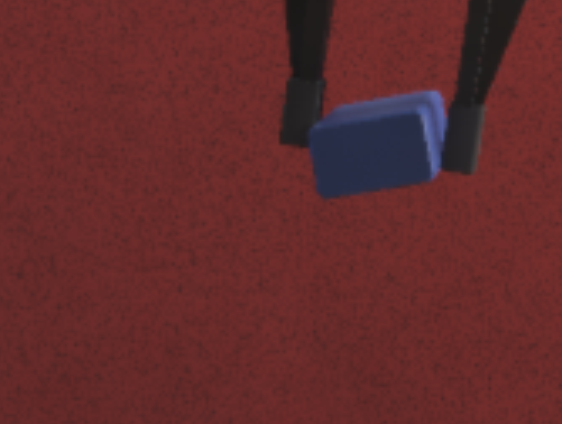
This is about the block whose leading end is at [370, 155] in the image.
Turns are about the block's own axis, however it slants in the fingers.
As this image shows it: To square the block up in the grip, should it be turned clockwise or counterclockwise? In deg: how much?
Clockwise, 19°
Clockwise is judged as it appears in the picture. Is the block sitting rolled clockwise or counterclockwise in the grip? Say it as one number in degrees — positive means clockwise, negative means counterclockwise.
-19
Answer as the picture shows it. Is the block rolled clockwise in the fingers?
No
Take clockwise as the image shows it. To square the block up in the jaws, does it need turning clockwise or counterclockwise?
Clockwise
